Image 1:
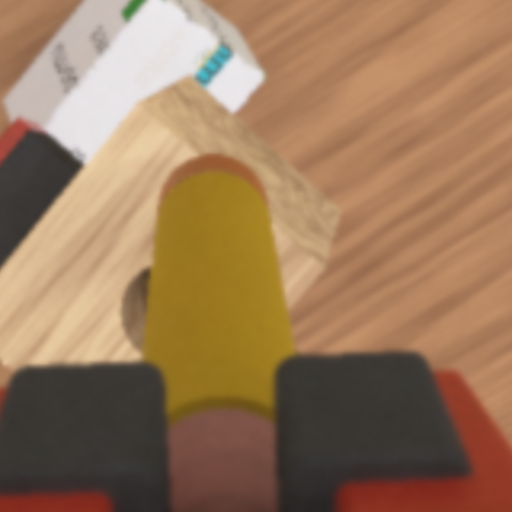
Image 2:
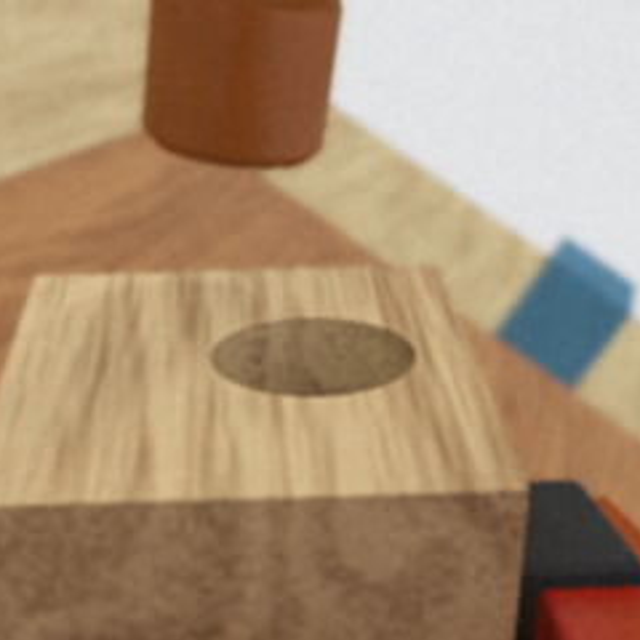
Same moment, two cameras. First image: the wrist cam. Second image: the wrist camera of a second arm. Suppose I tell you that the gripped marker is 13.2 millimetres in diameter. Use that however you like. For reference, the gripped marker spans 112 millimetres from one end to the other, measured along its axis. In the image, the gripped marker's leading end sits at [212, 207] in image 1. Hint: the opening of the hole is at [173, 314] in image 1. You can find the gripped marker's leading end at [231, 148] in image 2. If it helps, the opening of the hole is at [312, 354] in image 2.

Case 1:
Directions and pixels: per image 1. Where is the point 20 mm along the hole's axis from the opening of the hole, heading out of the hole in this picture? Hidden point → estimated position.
[149, 349]
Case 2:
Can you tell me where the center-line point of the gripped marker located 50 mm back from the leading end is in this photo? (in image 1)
[217, 329]
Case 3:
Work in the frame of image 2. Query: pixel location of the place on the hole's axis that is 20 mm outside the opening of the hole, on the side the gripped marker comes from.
[314, 29]
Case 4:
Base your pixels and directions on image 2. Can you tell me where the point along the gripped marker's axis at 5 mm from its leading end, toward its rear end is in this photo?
[239, 75]
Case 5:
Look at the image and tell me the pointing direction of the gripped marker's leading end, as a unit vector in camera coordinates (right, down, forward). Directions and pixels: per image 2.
[-0.12, 0.84, 0.53]
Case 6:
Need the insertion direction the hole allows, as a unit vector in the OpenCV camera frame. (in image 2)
[0.03, 0.83, 0.56]
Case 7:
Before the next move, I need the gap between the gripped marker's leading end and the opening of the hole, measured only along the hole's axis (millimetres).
9.5 mm
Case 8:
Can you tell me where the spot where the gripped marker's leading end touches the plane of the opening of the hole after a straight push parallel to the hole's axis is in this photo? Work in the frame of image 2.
[235, 278]
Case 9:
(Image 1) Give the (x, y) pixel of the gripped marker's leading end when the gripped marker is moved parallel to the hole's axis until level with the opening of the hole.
[221, 196]
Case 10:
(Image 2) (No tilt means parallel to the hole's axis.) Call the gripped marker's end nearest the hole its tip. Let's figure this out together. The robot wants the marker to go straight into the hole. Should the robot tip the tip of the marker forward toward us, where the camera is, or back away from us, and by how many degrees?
Back away from us, 2 degrees.
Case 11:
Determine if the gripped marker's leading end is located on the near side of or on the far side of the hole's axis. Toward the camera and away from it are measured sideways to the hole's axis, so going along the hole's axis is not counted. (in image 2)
far side
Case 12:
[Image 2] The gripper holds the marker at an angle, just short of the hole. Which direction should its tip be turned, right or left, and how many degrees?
Right, 8 degrees
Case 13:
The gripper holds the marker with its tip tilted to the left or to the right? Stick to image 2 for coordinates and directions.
The tip is tilted to the left.
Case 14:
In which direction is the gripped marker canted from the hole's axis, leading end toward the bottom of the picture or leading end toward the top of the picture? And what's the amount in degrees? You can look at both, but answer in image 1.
up, 4 deg
